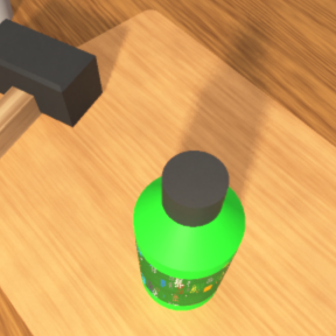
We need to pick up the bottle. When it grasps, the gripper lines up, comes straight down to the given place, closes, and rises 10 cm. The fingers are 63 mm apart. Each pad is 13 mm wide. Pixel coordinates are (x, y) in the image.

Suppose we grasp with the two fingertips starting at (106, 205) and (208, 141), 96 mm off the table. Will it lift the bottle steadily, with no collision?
No
